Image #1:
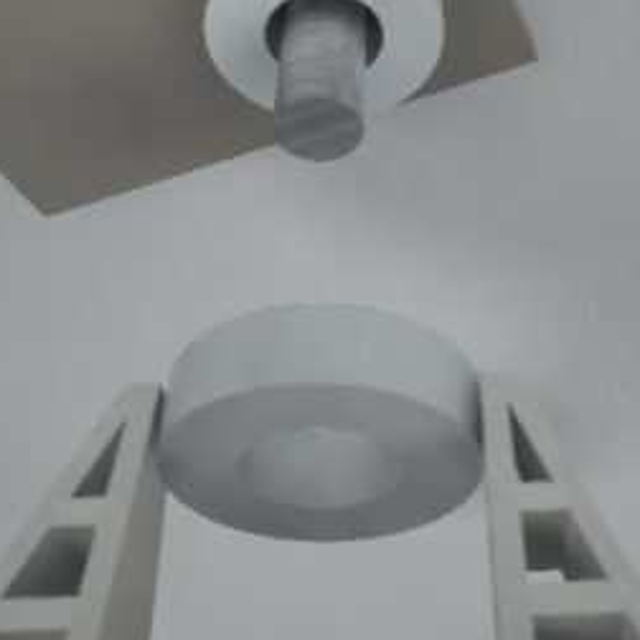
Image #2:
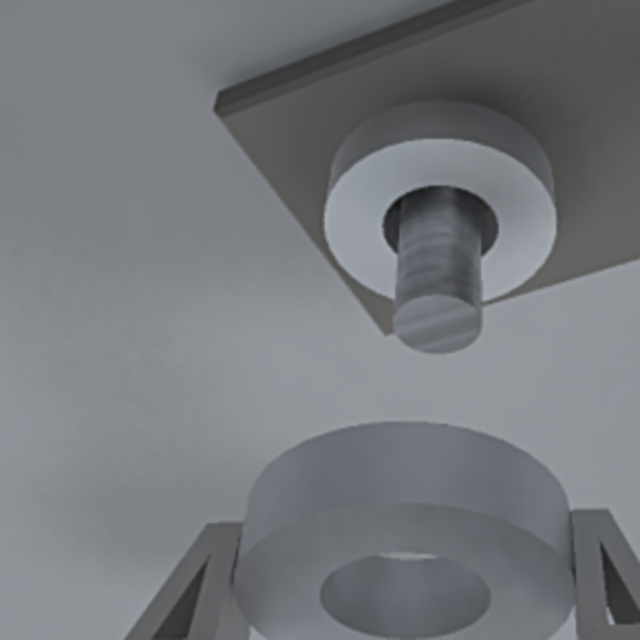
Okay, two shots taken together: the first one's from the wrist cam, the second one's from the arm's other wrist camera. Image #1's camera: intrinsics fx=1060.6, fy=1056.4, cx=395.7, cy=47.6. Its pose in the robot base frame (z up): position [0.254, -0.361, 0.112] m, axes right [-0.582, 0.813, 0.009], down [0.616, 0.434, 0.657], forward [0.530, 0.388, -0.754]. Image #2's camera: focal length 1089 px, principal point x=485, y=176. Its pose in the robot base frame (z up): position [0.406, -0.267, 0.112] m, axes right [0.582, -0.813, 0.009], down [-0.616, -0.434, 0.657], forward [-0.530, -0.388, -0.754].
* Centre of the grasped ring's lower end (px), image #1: x=324, y=391
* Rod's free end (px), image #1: x=318, y=130
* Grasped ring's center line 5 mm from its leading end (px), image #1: x=322, y=441
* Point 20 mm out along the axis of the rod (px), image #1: x=308, y=278
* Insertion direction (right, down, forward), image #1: [-0.01, -0.66, 0.75]
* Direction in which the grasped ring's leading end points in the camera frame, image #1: [-0.01, -0.66, 0.75]
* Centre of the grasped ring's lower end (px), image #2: x=409, y=516
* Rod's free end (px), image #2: x=437, y=325
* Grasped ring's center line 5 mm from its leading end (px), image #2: x=407, y=567
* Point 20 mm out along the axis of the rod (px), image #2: x=432, y=477
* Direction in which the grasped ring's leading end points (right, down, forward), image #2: [-0.01, -0.65, 0.76]
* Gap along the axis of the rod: 28.3 mm
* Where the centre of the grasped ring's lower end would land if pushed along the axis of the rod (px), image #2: x=420, y=287
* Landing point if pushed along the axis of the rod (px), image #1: x=335, y=169
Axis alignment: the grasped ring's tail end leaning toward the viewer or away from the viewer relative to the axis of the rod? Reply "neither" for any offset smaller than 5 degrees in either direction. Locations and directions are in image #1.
neither
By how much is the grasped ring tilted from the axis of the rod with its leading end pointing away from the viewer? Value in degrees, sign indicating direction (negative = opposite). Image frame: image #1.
0
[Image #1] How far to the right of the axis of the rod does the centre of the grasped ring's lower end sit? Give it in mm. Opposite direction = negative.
2.2
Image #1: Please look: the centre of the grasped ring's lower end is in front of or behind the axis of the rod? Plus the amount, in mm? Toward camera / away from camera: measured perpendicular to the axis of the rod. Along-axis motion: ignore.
Behind, 6.2 mm
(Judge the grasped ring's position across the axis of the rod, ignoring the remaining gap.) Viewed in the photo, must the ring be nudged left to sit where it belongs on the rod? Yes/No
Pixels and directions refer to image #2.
No
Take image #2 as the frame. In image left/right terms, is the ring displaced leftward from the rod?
Yes
